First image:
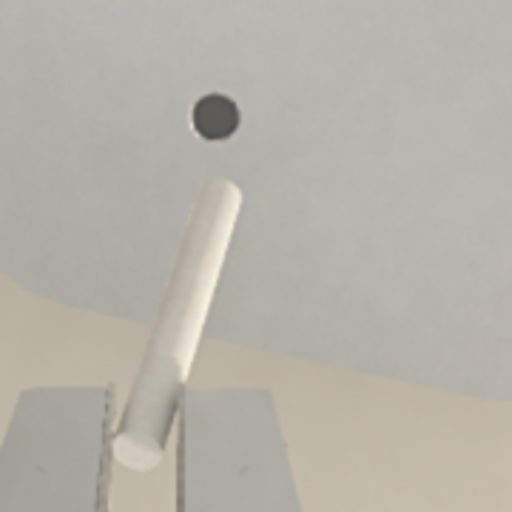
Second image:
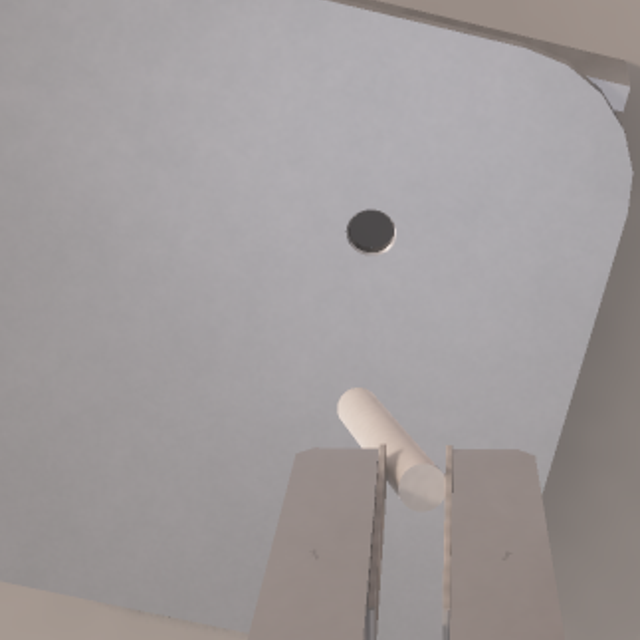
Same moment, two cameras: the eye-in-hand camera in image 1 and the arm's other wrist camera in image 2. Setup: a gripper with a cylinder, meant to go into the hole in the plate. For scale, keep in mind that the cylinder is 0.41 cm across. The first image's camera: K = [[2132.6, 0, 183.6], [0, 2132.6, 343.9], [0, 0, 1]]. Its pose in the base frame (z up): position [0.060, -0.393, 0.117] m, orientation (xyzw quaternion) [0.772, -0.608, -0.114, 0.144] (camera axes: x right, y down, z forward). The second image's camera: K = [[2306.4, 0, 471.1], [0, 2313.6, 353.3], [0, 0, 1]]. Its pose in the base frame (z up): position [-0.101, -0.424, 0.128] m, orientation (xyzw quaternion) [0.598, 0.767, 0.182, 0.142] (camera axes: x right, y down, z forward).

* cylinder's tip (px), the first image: (219, 196)
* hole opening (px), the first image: (214, 118)
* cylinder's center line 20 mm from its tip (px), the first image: (176, 327)
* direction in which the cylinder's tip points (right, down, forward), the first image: [0.19, -0.61, 0.77]
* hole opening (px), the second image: (371, 232)
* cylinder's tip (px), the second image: (358, 408)
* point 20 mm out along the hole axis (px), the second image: (363, 310)
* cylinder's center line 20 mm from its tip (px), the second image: (391, 448)
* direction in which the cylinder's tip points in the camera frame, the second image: [-0.20, -0.16, 0.97]
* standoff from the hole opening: 36.8 mm
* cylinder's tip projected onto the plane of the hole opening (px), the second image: (372, 253)
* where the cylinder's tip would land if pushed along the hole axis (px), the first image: (213, 95)

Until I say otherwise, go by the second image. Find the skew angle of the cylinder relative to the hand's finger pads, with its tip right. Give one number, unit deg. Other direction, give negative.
-11.1

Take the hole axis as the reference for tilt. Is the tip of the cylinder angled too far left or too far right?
Too far left

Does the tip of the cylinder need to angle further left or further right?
Further right

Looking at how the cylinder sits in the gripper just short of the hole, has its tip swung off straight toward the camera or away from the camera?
Its tip has swung 18.4° away from the camera.

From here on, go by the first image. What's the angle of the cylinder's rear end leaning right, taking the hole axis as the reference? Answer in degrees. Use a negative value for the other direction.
-11.1
